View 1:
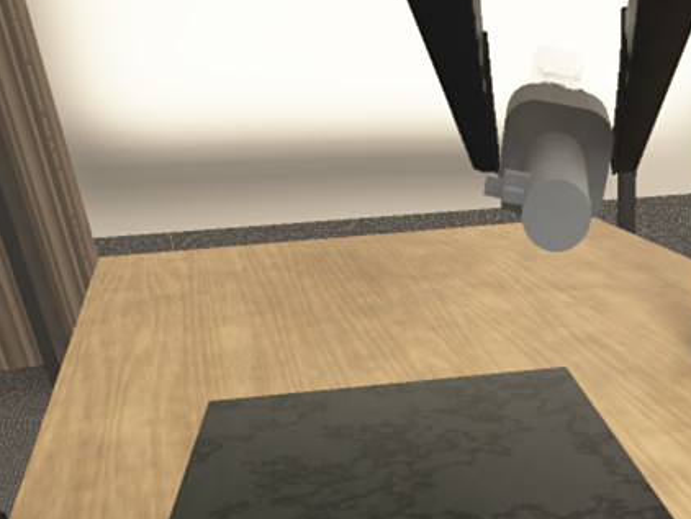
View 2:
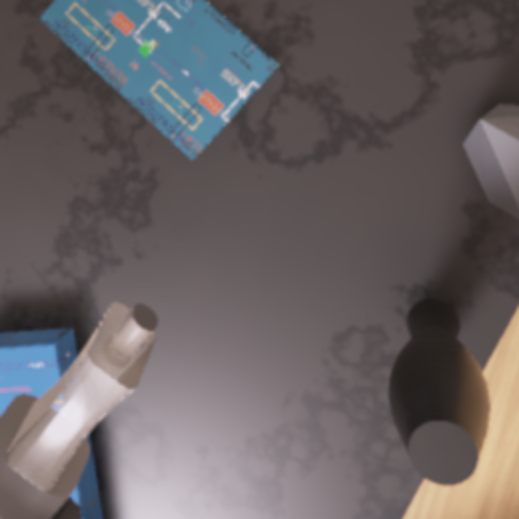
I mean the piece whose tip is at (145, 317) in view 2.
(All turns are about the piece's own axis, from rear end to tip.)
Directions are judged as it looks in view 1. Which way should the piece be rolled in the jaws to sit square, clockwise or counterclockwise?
Counterclockwise
